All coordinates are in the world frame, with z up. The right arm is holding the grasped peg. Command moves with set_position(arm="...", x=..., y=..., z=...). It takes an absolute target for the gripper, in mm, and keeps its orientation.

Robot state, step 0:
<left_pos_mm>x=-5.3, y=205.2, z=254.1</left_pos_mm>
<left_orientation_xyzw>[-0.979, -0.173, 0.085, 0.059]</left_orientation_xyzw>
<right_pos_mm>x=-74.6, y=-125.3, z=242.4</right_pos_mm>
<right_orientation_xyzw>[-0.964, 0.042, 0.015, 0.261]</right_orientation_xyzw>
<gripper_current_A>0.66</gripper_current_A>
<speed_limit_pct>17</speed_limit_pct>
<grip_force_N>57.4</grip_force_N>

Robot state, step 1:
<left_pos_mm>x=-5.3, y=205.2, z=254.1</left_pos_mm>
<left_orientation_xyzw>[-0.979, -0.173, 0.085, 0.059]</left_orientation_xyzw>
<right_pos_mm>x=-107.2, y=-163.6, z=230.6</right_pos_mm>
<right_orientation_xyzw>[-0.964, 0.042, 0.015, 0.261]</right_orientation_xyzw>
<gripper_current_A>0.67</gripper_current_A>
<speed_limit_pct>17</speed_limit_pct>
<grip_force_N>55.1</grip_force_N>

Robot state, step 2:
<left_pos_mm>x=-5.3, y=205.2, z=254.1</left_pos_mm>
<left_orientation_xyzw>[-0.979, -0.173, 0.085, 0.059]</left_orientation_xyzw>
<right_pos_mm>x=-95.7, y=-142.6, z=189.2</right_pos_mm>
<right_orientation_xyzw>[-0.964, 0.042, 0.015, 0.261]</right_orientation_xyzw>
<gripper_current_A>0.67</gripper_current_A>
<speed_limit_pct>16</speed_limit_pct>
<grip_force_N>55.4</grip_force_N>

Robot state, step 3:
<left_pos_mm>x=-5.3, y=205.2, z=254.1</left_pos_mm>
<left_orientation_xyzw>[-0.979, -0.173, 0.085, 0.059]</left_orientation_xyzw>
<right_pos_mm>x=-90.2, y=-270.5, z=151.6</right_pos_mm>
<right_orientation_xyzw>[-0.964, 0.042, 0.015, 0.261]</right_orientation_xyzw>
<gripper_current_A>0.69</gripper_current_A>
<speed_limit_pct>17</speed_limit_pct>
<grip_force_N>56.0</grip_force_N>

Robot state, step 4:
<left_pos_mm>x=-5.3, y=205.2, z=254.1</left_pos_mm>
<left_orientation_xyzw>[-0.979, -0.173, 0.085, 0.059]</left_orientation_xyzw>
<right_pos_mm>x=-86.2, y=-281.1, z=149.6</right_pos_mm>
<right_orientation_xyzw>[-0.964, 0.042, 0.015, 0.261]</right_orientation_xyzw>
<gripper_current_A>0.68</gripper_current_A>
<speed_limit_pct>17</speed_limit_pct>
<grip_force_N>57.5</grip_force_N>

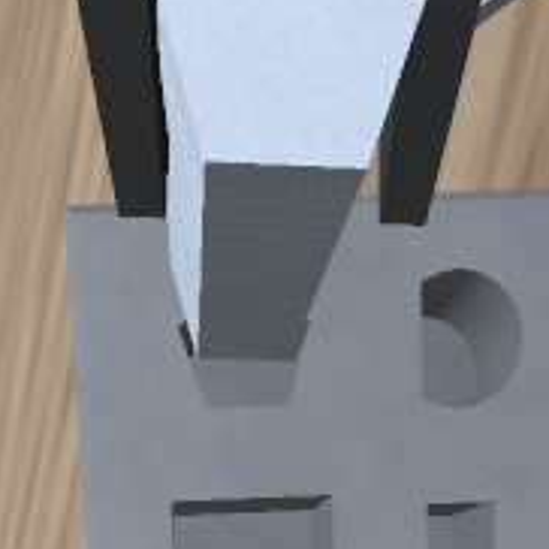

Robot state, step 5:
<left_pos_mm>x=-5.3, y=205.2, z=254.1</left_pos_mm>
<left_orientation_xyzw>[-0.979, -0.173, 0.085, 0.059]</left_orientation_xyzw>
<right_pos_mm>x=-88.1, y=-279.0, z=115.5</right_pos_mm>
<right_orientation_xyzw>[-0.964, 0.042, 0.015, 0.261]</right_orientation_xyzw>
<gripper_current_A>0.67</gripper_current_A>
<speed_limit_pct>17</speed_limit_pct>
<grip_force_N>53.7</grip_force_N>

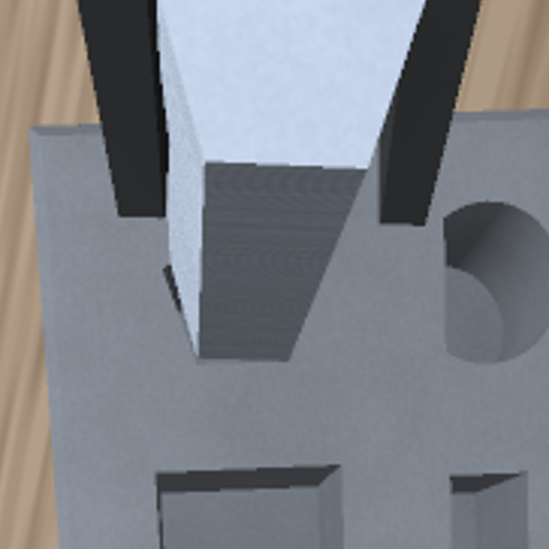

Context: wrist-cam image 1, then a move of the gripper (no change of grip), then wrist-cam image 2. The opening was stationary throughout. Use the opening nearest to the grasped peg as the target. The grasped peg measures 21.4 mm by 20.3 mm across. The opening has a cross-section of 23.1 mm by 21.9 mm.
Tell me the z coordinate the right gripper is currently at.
115.5 mm
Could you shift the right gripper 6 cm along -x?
set_position(arm="right", x=-148.1, y=-279.0, z=115.5)
